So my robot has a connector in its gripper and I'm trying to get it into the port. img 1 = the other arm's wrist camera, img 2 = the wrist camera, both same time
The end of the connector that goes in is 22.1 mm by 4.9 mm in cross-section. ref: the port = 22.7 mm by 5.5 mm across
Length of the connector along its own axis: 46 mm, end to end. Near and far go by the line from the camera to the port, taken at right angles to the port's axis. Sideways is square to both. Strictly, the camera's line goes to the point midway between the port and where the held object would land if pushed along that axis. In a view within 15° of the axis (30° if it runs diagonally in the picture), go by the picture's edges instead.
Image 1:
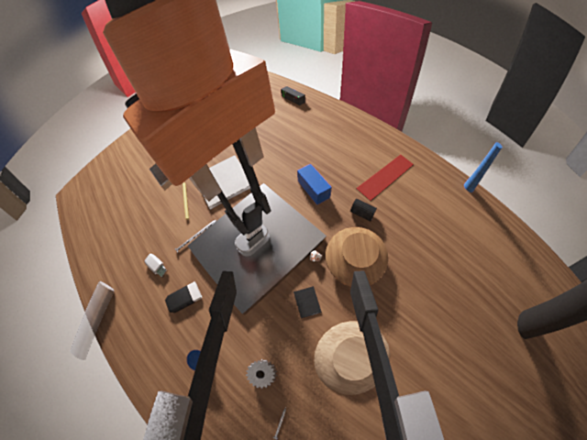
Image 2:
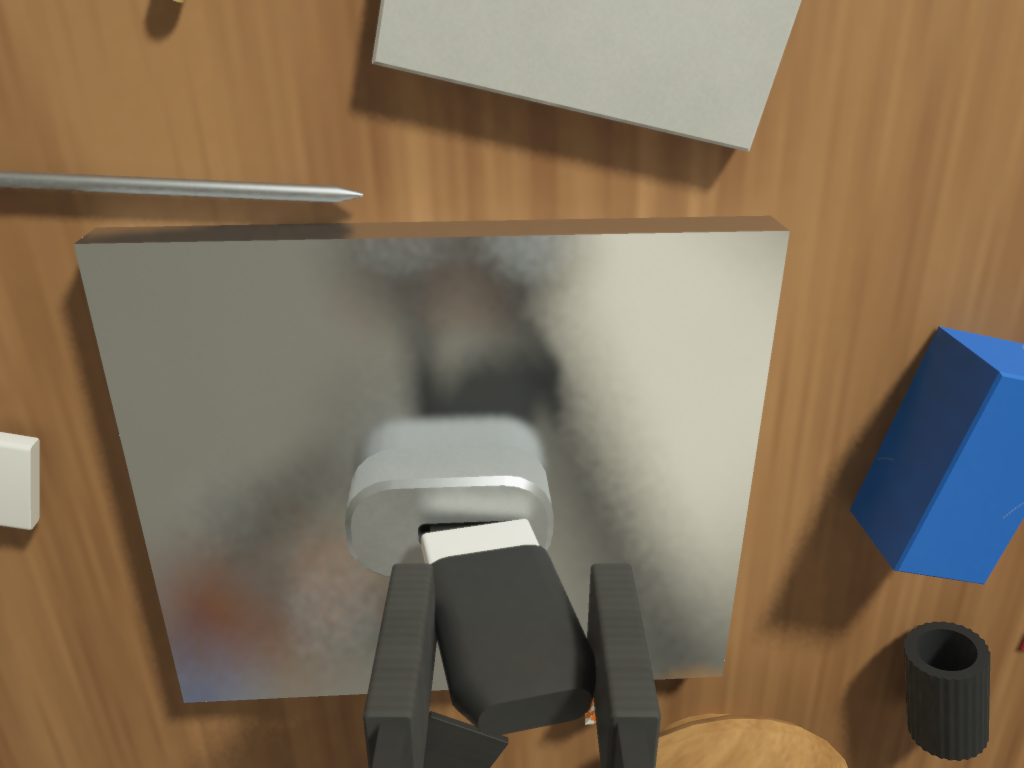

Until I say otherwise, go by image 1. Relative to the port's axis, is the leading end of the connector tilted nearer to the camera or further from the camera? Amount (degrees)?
nearer, 4°
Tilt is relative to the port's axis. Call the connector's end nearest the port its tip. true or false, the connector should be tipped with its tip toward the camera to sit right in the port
false
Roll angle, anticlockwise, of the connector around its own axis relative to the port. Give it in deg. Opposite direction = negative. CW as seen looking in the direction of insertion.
0
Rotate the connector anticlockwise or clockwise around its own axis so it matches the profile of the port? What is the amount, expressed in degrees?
0°
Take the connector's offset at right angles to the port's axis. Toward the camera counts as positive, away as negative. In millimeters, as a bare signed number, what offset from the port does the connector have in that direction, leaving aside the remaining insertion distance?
-1.0
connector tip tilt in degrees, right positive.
-10
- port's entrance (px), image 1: (254, 234)
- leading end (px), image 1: (253, 232)
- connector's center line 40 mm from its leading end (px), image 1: (251, 211)
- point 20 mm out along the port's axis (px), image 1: (251, 226)
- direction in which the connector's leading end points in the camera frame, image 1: [-0.07, 0.60, 0.80]
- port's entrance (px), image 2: (474, 532)
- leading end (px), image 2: (475, 535)
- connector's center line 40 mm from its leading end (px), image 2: (525, 681)
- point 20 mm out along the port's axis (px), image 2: (476, 598)
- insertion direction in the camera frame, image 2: [-0.06, -0.45, 0.89]
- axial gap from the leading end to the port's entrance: 2.1 mm
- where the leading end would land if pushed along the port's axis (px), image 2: (475, 529)
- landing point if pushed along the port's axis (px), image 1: (254, 233)
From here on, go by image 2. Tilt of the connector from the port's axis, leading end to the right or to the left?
left
